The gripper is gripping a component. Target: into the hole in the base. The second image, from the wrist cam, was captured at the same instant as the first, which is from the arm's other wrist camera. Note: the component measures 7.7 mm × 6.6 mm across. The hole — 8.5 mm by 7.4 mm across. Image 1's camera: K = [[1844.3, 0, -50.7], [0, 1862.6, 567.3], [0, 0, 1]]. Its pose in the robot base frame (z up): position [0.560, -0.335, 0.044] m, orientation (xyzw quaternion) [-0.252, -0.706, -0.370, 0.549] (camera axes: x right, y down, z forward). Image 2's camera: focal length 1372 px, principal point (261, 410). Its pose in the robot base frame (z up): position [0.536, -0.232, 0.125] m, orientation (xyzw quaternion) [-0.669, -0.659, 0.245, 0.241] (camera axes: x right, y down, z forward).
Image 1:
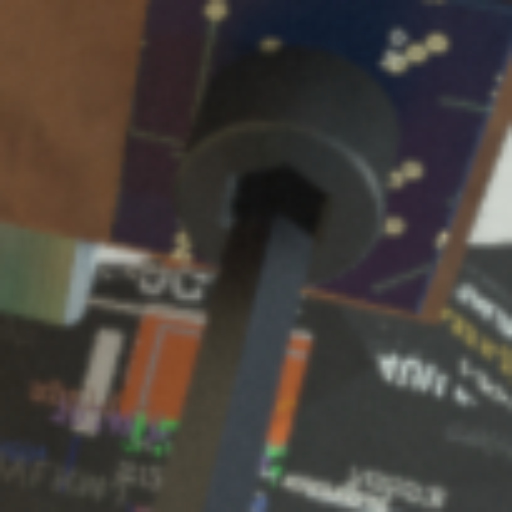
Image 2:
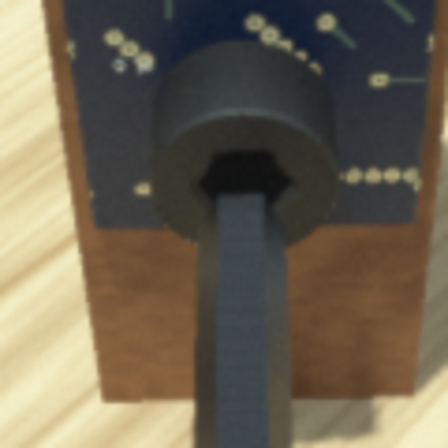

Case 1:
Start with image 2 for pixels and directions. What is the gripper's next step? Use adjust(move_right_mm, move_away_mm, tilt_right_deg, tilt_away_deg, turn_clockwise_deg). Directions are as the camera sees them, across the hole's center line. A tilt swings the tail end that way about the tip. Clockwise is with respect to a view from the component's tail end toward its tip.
adjust(0.3, 0.1, 0, 0, 0)
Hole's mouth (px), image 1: (275, 210)
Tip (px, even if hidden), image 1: (268, 244)
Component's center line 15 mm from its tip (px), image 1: (235, 377)
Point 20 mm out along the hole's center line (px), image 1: (231, 383)
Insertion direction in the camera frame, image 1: [0.27, -0.76, 0.59]
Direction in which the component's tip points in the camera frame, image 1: [0.27, -0.76, 0.59]
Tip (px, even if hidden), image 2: (241, 220)
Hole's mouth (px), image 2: (244, 188)
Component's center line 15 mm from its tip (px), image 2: (242, 345)
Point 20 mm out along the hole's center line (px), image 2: (245, 352)
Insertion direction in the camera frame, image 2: [-0.01, -0.76, 0.65]
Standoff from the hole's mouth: 4 mm
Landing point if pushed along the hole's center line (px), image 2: (241, 187)
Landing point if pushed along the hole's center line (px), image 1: (277, 208)
